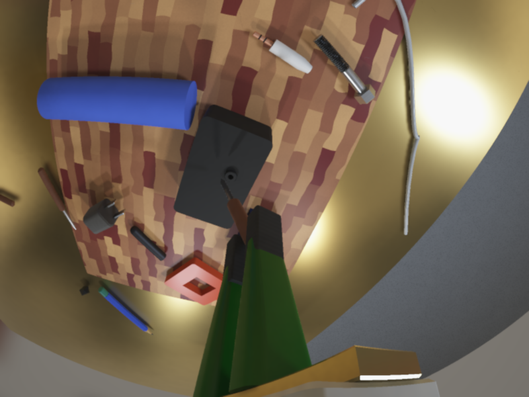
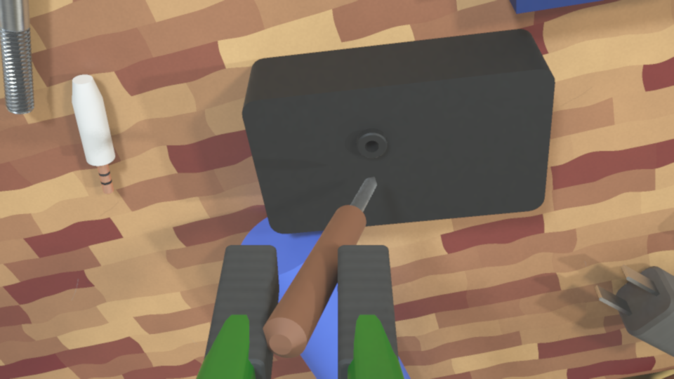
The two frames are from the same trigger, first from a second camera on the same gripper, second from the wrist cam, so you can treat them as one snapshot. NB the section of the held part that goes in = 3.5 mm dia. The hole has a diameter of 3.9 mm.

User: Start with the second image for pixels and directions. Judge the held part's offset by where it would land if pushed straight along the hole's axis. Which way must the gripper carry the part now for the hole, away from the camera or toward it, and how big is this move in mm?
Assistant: Toward the camera, 6 mm.
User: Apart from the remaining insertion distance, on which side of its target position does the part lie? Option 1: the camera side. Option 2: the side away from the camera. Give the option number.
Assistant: 2
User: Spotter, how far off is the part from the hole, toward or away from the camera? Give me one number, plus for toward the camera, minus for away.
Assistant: -6 mm
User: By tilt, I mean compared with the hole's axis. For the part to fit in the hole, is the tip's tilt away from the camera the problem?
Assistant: Yes
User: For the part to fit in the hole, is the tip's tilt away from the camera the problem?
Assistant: Yes
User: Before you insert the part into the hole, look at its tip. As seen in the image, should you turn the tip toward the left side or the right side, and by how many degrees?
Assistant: The left side, 12 degrees
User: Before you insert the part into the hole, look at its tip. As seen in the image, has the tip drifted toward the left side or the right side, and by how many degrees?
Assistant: The right side, 12 degrees
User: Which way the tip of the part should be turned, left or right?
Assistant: It should be turned to the left.
